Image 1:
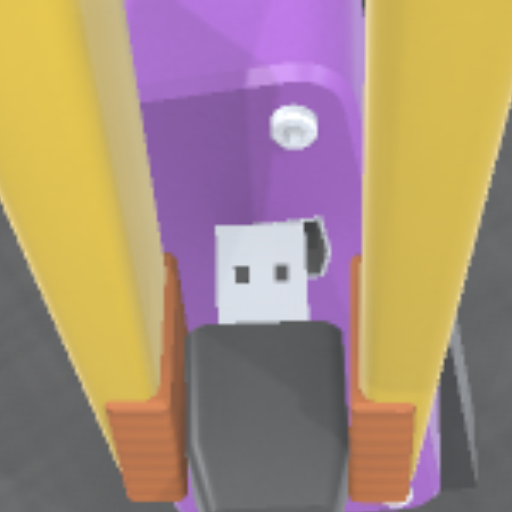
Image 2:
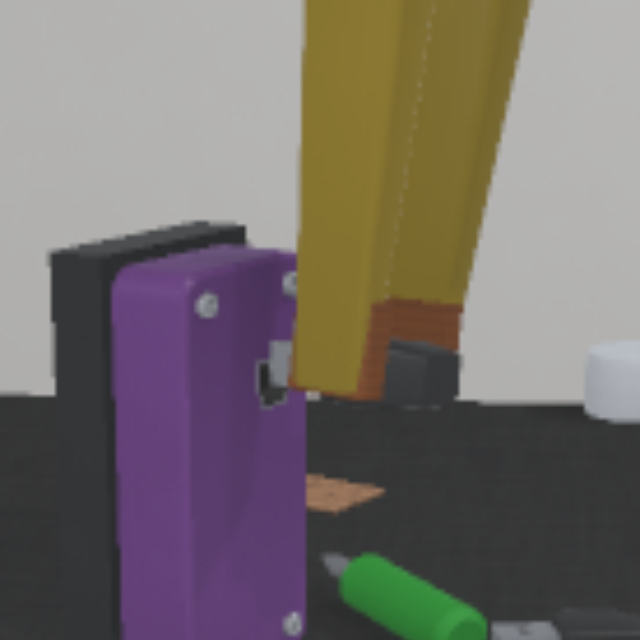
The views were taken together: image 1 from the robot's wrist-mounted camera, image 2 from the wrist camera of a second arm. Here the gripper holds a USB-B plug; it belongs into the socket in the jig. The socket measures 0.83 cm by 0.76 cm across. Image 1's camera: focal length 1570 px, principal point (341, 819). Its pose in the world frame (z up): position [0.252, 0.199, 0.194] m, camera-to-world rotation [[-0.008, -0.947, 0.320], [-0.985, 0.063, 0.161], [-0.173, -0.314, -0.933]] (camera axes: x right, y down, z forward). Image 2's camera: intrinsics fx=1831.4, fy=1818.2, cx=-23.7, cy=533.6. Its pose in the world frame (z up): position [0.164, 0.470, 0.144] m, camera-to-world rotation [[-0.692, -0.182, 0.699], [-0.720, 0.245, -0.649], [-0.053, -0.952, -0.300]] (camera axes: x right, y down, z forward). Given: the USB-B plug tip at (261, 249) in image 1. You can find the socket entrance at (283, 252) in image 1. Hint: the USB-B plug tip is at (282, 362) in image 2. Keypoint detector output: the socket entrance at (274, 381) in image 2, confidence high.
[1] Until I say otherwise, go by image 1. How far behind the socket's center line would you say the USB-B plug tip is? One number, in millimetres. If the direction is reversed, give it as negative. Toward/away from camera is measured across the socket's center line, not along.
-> -3.5
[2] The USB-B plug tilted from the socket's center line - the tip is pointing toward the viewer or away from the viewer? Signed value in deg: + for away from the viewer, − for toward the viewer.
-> 2
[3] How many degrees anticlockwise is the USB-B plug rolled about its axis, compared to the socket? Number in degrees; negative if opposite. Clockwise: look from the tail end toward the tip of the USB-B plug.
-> -10
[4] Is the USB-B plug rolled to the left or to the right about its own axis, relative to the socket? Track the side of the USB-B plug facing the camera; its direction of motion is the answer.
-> right
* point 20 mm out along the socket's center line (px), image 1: (282, 434)
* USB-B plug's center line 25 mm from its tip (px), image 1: (270, 482)
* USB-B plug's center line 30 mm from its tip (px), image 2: (442, 379)
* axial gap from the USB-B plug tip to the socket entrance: 2.6 mm
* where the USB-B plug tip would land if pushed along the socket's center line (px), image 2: (270, 360)
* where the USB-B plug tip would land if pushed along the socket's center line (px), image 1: (261, 226)
